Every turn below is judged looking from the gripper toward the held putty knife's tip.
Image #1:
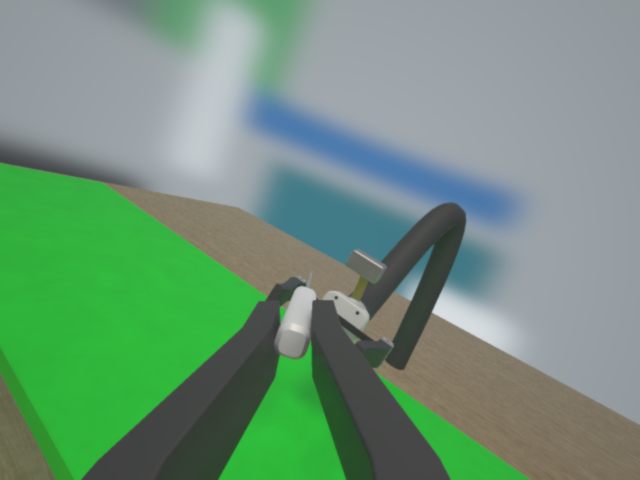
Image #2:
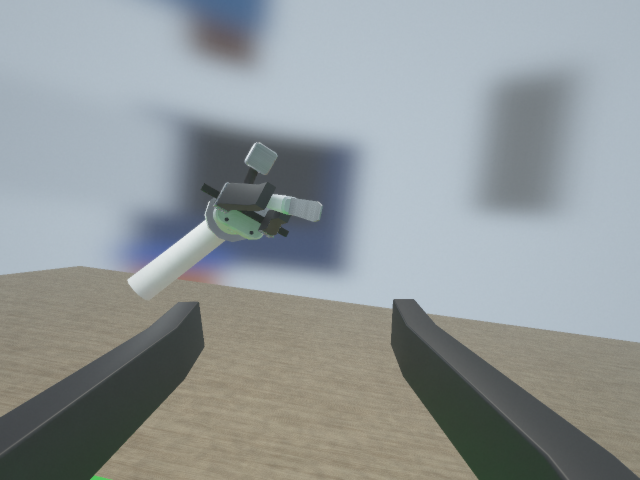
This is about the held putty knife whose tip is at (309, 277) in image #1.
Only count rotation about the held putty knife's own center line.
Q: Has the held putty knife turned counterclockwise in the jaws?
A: No

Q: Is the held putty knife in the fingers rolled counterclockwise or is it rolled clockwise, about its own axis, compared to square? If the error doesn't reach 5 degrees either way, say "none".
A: Clockwise

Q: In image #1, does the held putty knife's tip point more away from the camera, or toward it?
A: Away

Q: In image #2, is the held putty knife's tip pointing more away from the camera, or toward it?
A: Toward
